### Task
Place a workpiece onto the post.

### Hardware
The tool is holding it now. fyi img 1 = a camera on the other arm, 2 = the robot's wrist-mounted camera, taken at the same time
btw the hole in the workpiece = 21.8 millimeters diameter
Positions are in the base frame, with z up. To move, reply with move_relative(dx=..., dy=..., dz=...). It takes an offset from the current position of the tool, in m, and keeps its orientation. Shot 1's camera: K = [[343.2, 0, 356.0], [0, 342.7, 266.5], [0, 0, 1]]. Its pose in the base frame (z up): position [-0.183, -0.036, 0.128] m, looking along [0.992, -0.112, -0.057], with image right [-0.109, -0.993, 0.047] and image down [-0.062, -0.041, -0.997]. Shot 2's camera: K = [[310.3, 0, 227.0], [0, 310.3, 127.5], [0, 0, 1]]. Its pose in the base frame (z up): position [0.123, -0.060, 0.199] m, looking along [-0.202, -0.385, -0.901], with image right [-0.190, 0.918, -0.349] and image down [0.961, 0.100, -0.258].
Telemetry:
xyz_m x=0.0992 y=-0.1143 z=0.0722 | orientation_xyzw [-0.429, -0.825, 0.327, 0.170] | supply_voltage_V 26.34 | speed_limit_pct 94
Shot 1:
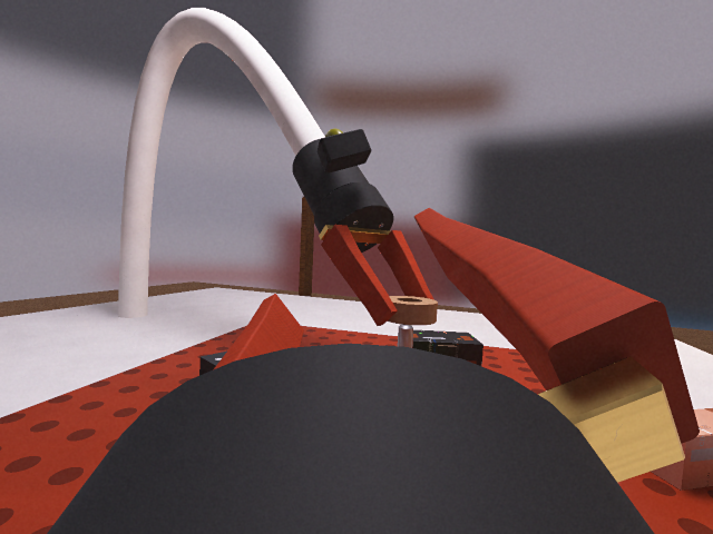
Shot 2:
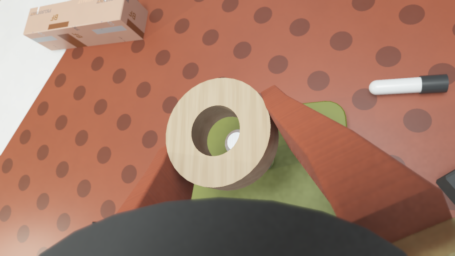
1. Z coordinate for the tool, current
0.0722
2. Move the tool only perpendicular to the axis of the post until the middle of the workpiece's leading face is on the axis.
move_relative(dx=-0.0003, dy=0.0019, dz=0.0000)
